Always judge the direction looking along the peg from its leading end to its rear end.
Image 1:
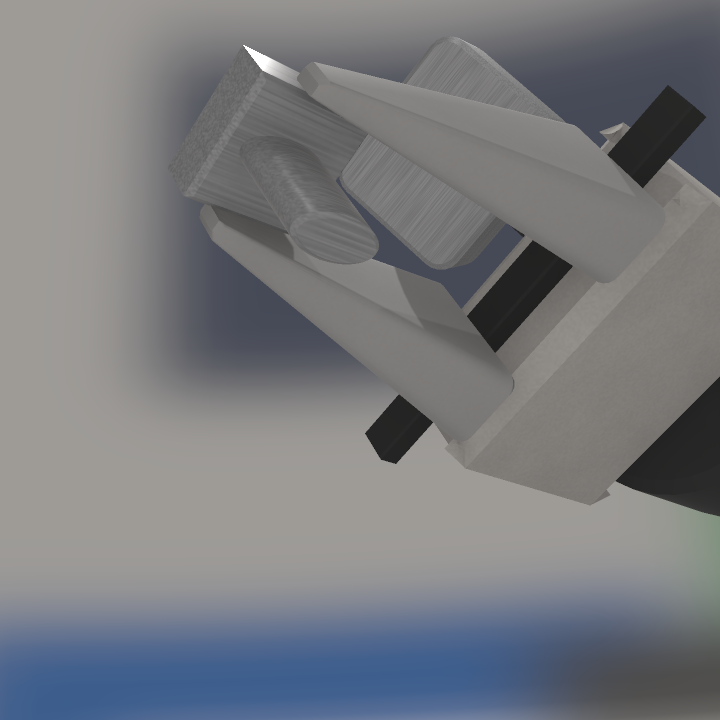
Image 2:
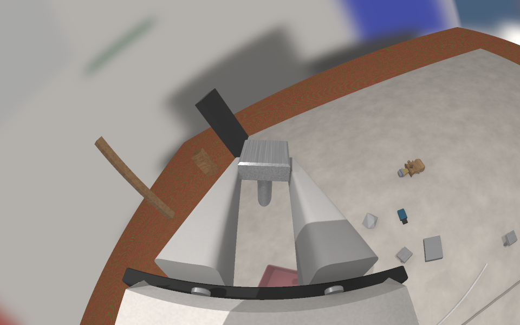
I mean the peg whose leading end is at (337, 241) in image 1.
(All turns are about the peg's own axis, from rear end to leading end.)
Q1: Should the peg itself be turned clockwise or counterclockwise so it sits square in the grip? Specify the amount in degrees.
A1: 4° clockwise
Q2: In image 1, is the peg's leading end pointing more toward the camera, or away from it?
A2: toward
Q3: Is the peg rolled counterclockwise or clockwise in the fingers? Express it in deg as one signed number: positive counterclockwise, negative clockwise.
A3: 4
